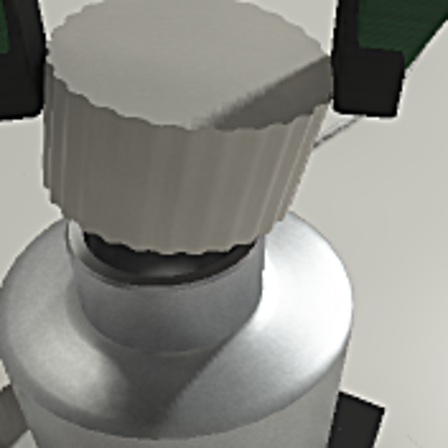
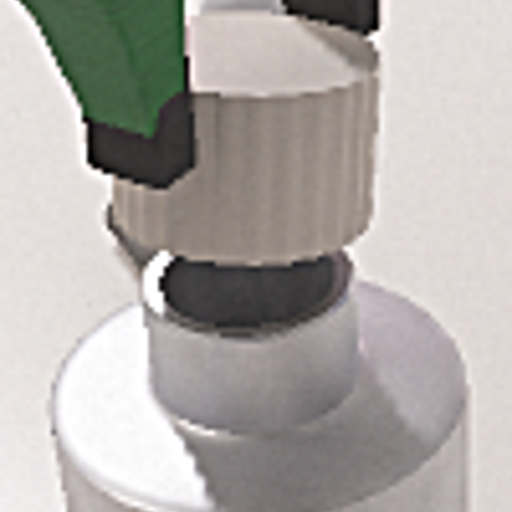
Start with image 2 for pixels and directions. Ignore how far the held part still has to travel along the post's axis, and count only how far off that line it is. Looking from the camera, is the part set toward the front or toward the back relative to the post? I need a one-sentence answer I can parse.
It is set toward the back.
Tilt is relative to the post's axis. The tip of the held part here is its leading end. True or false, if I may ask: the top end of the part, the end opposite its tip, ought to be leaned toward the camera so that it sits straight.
True
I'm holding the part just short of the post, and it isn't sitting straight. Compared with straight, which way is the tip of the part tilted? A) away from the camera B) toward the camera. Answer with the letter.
B
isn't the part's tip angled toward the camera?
yes
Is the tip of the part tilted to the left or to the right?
The tip is tilted to the left.
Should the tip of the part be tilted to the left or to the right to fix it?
The tip should be tilted to the right.
